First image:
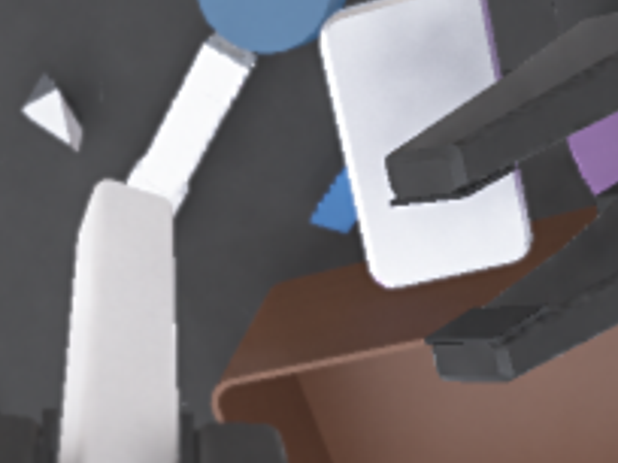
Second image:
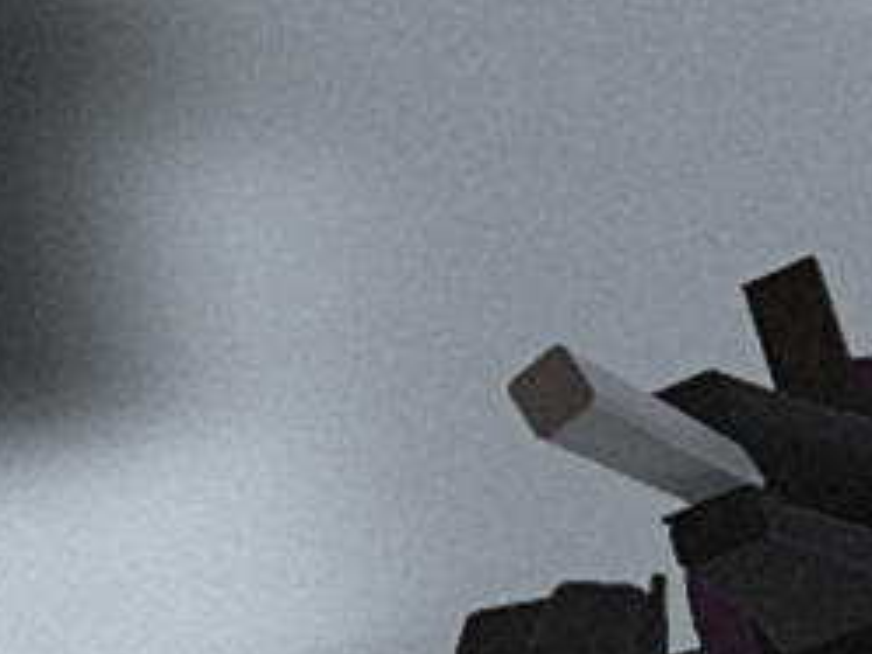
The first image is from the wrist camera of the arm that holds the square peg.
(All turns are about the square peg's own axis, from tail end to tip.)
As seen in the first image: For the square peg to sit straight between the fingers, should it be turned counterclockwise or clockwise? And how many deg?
16° counterclockwise
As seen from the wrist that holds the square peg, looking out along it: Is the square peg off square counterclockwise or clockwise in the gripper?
Clockwise
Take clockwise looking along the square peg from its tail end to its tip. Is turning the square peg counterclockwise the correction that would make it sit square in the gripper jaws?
Yes
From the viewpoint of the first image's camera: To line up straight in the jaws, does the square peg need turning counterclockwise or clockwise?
Counterclockwise
